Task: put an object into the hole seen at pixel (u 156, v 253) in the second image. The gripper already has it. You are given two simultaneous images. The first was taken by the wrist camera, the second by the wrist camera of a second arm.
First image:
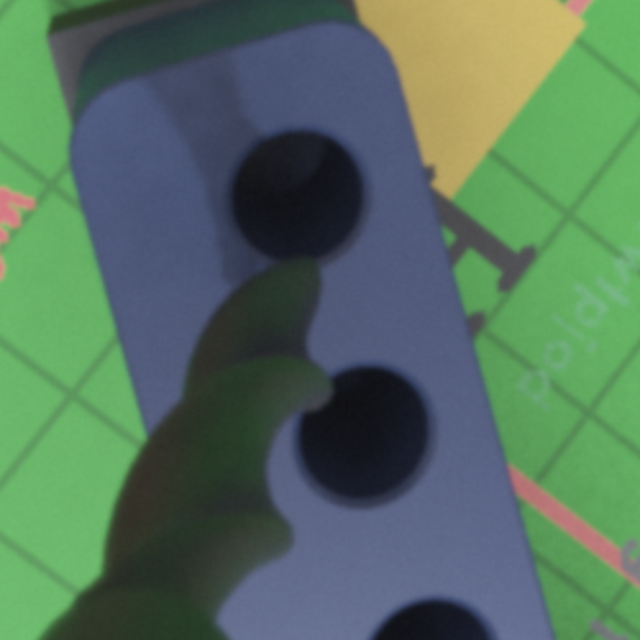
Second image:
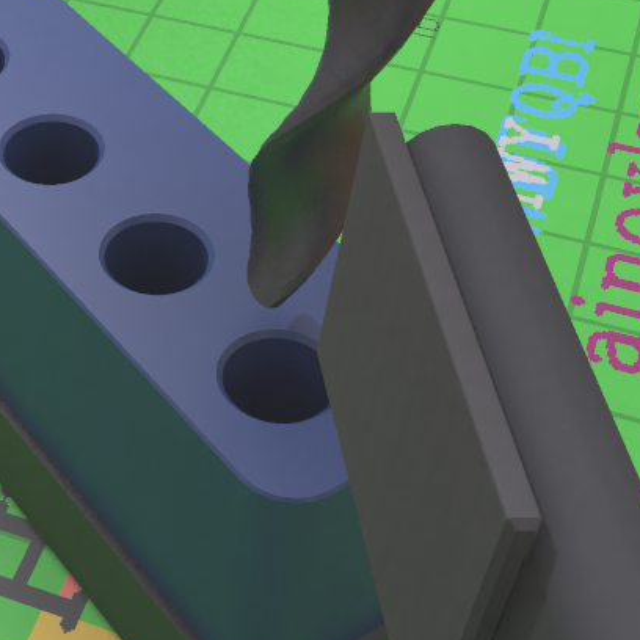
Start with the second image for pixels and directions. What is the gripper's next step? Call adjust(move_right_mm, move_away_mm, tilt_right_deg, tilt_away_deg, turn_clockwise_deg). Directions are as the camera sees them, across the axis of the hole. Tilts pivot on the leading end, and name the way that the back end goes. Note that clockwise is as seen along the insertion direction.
adjust(-13.9, 9.3, -11, -4, 0)
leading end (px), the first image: [283, 316]
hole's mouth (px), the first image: [365, 435]
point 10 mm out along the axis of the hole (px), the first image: [379, 471]
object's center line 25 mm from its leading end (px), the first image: [249, 403]
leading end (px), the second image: [269, 273]
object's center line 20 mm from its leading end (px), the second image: [318, 140]
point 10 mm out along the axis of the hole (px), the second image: [158, 196]
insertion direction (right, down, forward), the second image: [0.06, 0.67, 0.74]
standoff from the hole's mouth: 0.74 cm
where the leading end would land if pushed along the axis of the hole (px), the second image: [264, 314]
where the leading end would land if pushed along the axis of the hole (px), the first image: [276, 295]
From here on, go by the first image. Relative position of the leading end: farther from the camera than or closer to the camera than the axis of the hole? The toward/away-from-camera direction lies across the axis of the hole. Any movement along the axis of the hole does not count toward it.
closer
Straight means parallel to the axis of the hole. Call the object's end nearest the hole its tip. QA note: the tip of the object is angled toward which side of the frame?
Right
